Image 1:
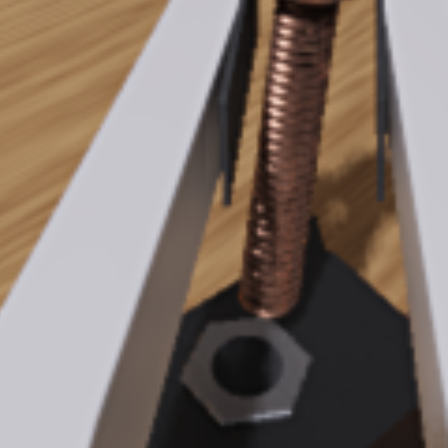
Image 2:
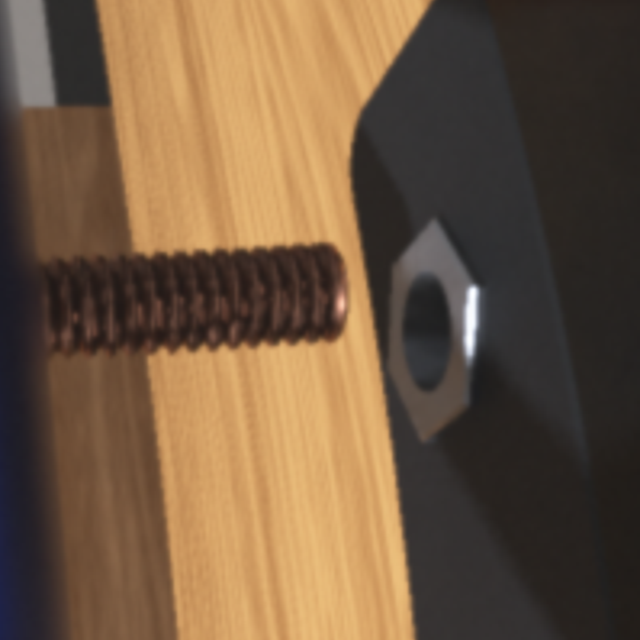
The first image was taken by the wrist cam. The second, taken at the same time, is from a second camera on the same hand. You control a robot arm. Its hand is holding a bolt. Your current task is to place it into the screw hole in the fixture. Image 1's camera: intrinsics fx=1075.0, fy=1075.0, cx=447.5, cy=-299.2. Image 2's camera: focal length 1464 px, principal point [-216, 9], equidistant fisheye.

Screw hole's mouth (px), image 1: [247, 365]
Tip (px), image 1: [268, 295]
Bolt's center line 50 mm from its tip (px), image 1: [304, 23]
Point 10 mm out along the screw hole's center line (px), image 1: [256, 314]
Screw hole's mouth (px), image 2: [426, 331]
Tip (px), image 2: [333, 292]
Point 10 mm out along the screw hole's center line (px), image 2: [328, 336]
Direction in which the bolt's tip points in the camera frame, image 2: [1.00, -0.02, -0.02]
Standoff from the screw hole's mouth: 7.5 mm
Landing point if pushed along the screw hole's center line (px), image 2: [403, 289]
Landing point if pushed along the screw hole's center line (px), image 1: [261, 332]
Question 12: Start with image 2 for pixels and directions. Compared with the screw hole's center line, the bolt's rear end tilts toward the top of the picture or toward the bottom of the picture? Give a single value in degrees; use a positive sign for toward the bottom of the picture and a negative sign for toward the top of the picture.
2
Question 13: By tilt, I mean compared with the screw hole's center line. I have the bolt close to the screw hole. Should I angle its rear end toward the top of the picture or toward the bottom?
Top
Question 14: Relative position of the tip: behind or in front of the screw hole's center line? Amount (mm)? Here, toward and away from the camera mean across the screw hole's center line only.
Behind, 5.2 mm
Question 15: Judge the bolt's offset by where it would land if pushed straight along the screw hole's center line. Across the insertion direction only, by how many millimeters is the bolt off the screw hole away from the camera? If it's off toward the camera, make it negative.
+5.2 mm
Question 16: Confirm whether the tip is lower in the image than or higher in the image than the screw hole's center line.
Higher
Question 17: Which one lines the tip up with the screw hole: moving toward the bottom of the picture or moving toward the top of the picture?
Down
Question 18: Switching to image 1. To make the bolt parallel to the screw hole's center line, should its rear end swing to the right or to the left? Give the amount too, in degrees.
Right, 2 degrees
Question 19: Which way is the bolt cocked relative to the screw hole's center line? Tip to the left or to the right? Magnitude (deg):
Right, 2 degrees
